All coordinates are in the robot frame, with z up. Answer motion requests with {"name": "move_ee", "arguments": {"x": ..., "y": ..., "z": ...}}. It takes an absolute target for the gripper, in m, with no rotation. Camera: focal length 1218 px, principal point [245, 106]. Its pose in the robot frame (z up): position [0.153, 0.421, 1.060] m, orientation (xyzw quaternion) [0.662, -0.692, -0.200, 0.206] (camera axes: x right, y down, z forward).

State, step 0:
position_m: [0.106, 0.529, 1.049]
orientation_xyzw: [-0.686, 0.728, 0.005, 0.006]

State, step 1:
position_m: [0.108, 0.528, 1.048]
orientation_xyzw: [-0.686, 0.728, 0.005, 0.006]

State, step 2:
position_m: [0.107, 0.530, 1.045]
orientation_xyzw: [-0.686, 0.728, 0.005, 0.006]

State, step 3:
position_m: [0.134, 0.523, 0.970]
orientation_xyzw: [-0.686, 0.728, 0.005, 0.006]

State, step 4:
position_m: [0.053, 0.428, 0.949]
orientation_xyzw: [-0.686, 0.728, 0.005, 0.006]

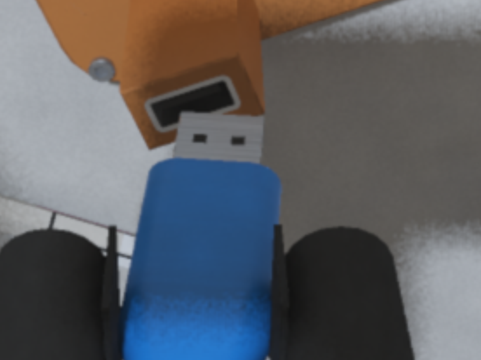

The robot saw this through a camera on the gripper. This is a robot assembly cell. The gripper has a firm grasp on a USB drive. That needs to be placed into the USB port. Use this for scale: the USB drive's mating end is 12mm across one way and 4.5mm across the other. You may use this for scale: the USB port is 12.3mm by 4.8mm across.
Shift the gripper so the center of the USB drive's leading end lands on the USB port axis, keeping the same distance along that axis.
{"name": "move_ee", "arguments": {"x": 0.049, "y": 0.433, "z": 0.949}}

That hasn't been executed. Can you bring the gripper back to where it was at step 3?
{"name": "move_ee", "arguments": {"x": 0.134, "y": 0.523, "z": 0.970}}

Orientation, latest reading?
[-0.686, 0.728, 0.005, 0.006]
